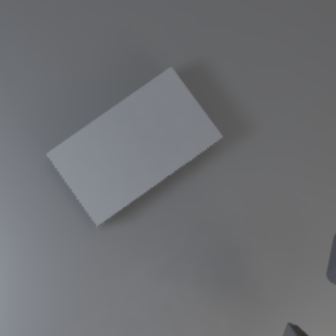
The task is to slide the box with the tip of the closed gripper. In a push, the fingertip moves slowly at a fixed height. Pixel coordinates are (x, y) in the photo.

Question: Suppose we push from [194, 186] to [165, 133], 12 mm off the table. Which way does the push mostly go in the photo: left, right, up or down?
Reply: up

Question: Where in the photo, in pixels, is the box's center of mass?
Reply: [133, 147]

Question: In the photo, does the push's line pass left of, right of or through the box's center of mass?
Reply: Right of it

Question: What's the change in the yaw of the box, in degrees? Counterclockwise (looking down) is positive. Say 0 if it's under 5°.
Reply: 25
